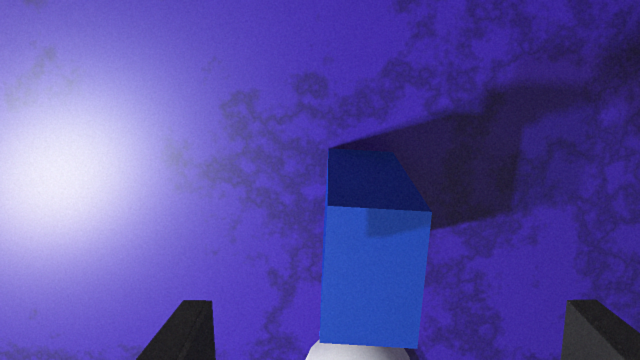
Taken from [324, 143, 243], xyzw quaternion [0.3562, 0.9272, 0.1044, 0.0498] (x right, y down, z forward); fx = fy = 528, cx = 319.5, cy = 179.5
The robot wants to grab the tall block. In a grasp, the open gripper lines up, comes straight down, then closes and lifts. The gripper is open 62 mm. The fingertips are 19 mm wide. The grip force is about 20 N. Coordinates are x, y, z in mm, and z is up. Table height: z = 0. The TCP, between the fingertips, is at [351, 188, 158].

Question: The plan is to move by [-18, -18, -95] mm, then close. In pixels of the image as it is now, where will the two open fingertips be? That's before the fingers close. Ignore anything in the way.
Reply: [274, 135] and [454, 134]

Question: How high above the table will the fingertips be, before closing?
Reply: 63 mm

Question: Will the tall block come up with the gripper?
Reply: No.

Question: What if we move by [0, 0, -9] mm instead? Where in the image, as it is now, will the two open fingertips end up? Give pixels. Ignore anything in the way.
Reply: [225, 324] and [541, 324]

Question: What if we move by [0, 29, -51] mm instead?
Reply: [324, 319] and [544, 318]

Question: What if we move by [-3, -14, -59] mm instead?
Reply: [232, 197] and [450, 196]

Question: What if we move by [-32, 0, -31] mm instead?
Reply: [344, 191] and [619, 190]
